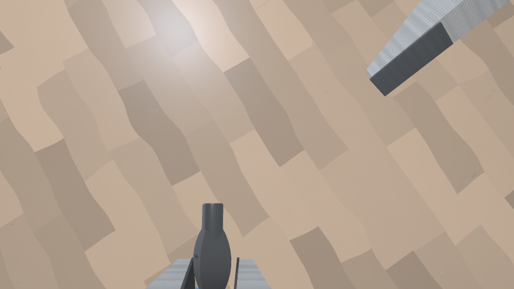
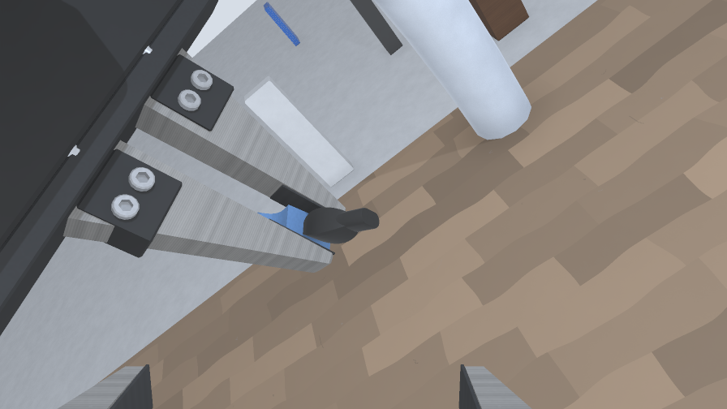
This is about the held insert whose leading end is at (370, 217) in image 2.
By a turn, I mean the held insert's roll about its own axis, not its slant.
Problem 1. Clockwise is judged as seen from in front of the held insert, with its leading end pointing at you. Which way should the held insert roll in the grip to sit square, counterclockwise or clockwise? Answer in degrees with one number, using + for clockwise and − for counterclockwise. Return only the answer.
18
